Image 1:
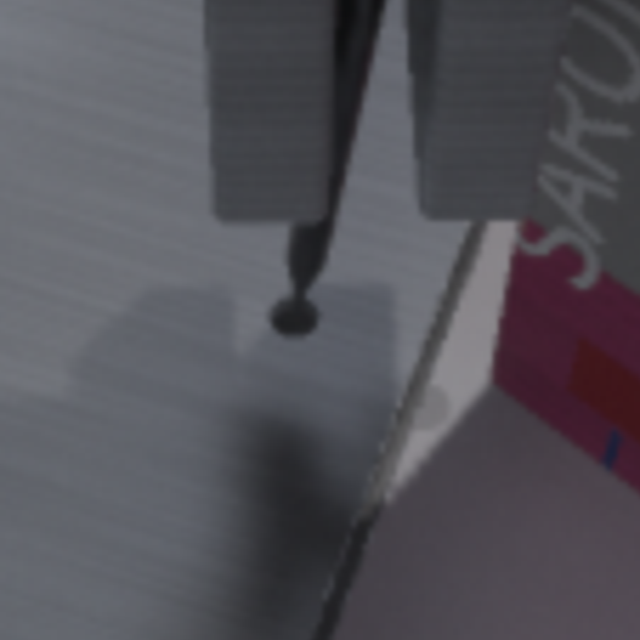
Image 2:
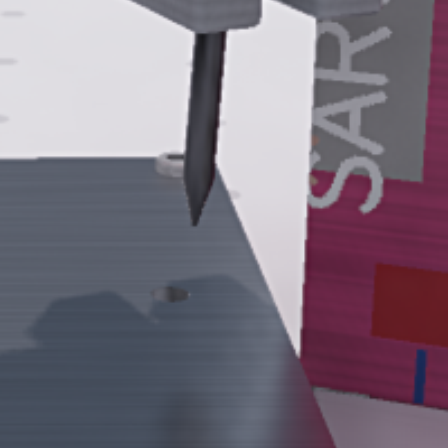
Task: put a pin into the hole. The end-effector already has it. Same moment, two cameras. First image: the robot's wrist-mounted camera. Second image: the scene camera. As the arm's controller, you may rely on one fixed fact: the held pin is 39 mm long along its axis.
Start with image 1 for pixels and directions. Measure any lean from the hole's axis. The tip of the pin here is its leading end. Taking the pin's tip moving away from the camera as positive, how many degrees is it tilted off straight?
-8.6°
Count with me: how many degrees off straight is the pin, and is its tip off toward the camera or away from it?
8.6 degrees, toward the camera.
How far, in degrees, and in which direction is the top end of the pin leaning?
7.5° to the right
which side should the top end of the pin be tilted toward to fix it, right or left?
left
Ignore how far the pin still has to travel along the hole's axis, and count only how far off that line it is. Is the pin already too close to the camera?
Yes
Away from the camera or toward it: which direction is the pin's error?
Toward the camera.
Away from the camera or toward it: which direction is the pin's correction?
Away from the camera.
